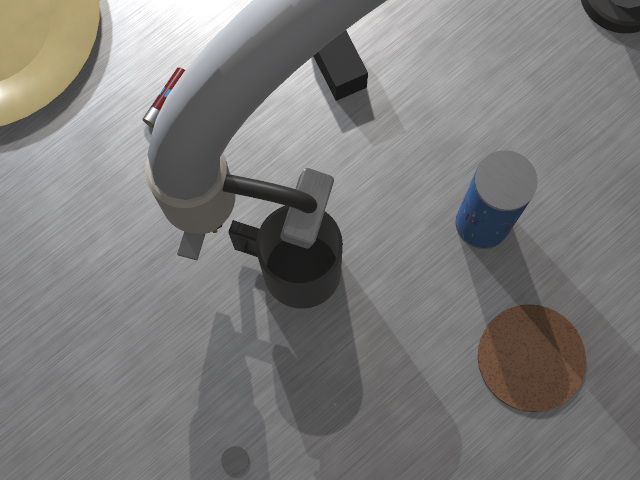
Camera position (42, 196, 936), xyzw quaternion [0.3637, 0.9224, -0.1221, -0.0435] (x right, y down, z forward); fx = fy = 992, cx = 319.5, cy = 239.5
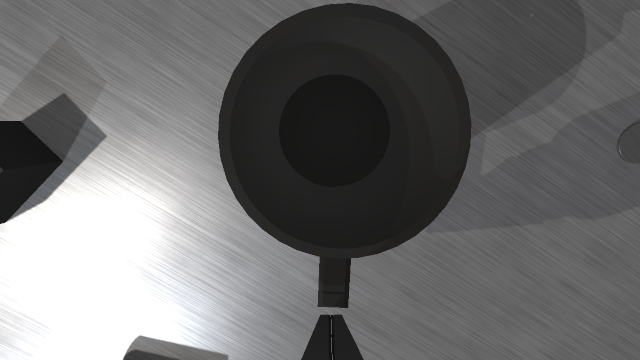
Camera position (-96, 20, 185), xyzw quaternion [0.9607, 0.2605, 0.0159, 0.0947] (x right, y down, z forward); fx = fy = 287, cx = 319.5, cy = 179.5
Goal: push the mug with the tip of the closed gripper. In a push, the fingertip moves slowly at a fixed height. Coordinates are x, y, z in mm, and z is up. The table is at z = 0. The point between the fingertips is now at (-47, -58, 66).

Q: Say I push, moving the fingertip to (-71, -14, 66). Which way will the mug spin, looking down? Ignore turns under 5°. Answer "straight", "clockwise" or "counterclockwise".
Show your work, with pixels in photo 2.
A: The push goes from (331, 325) to (335, 223).
In photo 2, it goes mostly up.
The center of mass is at (335, 147). Projected to the push's height, it's at (338, 152).
The push's line passes through the center of mass.
Pushing up, through the center of mass, slides it with almost no turn.
Answer: straight
